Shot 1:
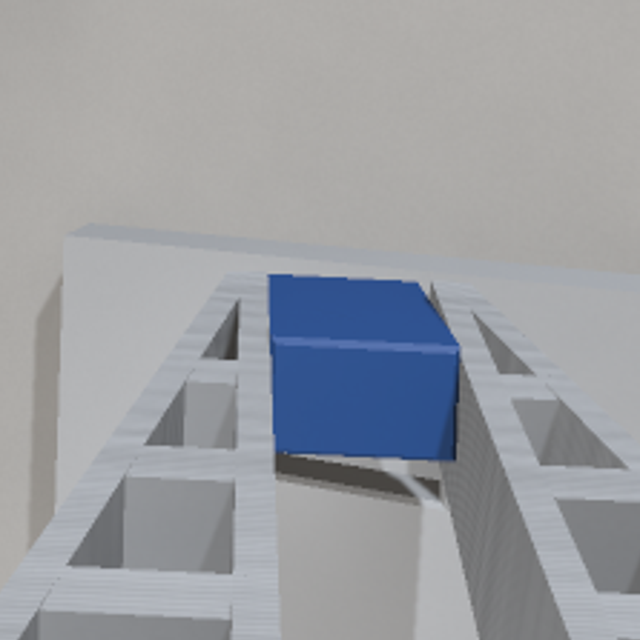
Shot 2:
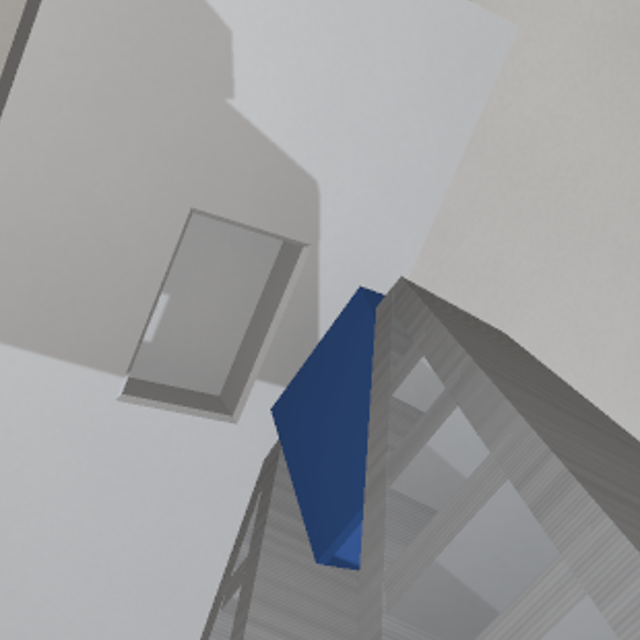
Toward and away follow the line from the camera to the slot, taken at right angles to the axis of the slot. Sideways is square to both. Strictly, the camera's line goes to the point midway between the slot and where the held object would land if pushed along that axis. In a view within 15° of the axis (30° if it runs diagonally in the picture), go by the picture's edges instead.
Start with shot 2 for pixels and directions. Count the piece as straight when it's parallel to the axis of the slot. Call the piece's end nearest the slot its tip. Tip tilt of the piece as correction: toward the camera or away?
As correction, the tip should be tilted 9° away from the camera.
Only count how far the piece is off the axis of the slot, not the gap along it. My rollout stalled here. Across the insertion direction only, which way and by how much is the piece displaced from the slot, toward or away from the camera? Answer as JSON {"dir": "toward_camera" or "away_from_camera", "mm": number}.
{"dir": "away_from_camera", "mm": 14}
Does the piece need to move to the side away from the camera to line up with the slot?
No
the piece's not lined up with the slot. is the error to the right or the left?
to the right
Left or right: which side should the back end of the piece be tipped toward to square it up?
Right
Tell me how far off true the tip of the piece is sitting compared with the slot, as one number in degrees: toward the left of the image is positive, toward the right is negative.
-16°
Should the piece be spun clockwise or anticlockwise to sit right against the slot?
anticlockwise
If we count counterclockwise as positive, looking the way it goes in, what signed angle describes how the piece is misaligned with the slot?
-2°
